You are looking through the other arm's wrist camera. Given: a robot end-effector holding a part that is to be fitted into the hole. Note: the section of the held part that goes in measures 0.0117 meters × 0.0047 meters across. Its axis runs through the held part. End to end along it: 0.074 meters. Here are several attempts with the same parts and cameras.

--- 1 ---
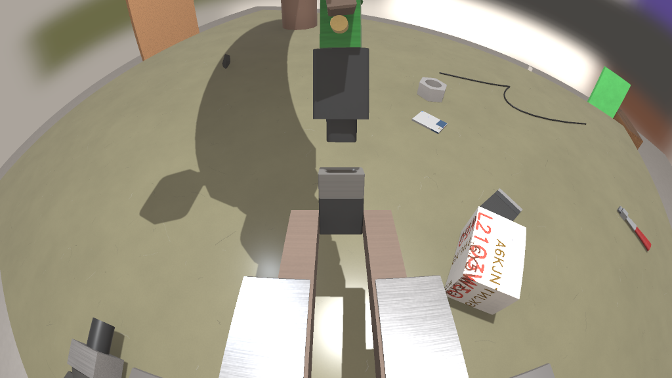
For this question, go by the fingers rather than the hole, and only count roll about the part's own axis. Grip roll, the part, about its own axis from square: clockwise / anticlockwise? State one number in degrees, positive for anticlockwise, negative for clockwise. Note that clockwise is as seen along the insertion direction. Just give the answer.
-7

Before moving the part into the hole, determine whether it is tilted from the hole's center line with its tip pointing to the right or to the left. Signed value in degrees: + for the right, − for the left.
0

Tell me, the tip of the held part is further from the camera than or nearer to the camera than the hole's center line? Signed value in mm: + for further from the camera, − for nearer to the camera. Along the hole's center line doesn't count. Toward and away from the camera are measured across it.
-1.7

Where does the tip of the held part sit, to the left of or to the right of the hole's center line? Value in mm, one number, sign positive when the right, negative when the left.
0.0

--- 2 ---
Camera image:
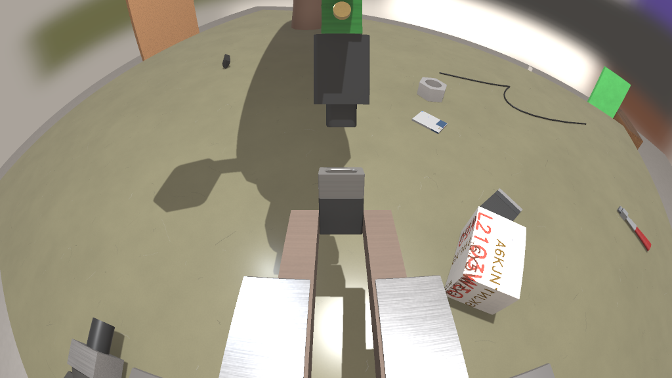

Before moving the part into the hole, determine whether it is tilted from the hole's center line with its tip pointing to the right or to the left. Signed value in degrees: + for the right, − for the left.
0

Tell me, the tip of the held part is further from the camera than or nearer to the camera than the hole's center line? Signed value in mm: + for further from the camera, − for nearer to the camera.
0.0

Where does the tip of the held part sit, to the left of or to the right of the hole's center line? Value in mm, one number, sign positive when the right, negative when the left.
0.0

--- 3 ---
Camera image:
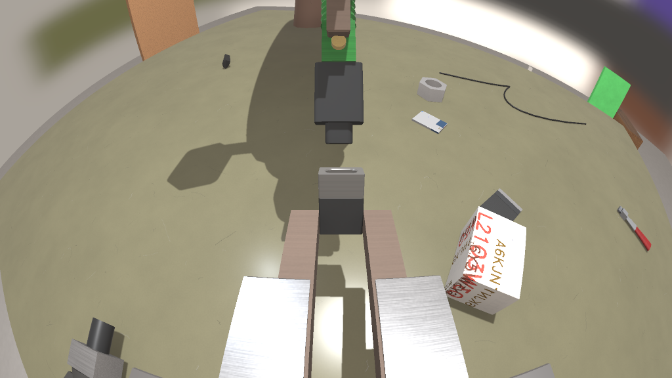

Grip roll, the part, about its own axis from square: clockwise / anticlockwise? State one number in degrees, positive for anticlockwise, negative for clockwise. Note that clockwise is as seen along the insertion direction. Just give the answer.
0

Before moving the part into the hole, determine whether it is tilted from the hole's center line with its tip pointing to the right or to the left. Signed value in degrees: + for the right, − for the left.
0

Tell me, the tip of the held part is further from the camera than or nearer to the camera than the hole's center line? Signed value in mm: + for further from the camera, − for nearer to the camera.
9.3

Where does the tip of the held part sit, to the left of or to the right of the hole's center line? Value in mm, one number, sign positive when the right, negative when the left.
-1.0

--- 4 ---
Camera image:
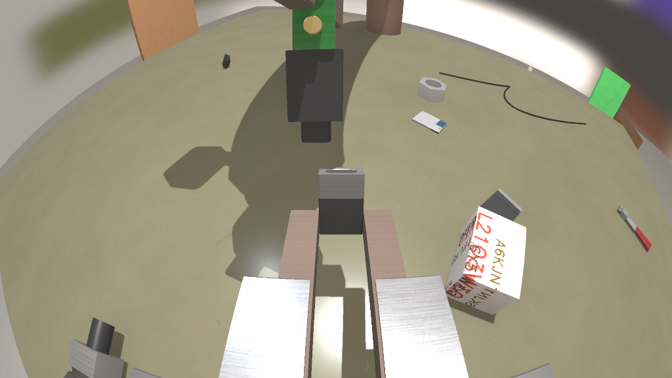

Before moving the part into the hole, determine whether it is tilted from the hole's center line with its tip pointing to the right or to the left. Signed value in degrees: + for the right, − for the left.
0

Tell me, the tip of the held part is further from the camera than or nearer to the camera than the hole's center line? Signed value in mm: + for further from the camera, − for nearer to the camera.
1.0

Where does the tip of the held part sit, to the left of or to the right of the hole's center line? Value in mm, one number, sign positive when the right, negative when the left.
-9.8

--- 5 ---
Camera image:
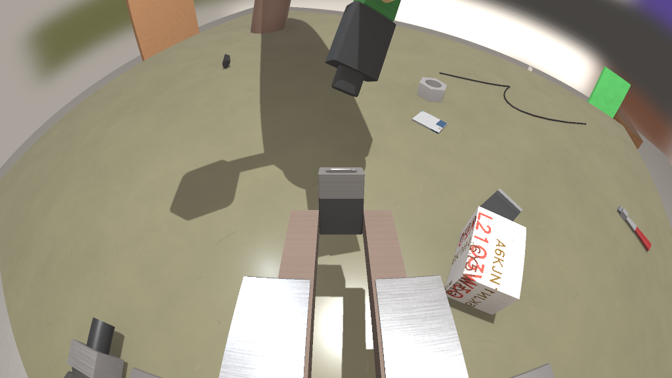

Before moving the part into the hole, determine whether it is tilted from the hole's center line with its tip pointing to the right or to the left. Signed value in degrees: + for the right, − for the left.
-18

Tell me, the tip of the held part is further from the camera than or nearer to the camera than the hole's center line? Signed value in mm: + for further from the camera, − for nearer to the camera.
1.0

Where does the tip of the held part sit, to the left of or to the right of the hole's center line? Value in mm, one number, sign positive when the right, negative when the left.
1.2

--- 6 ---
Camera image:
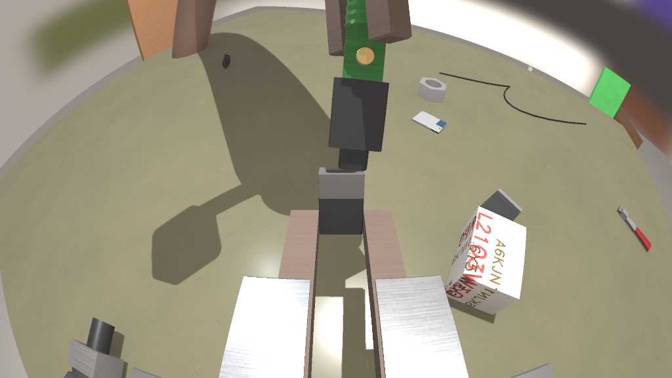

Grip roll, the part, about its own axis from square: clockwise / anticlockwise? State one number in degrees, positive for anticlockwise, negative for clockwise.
-30

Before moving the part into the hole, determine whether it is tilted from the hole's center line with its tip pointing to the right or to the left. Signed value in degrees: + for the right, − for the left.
-5

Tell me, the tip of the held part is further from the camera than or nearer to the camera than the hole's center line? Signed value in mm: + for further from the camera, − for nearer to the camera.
1.2

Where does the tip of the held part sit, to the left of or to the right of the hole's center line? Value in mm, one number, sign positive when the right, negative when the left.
4.5

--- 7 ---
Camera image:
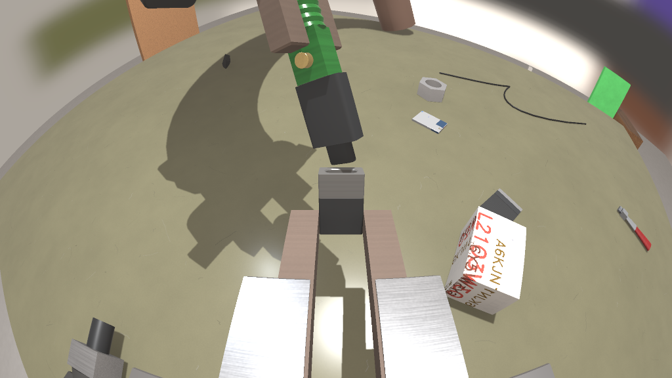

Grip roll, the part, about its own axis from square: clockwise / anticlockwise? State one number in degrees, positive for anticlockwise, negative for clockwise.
0

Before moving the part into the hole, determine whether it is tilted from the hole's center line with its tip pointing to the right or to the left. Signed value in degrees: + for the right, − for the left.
15

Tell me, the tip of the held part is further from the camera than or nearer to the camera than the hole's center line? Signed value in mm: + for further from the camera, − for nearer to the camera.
4.9

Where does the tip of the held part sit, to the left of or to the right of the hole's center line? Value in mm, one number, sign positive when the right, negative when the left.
0.9

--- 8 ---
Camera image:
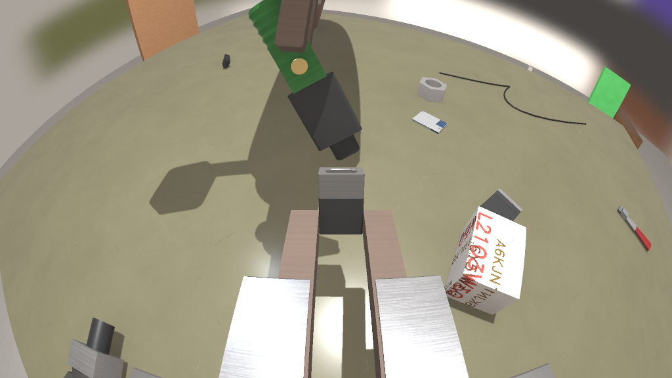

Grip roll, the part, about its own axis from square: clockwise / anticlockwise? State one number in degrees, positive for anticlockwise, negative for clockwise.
-3

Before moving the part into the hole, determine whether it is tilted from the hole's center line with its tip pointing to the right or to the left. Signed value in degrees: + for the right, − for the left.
27

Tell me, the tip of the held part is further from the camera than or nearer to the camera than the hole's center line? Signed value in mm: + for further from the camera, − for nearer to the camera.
13.2

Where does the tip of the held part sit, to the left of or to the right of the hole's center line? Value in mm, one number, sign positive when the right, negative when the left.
3.0
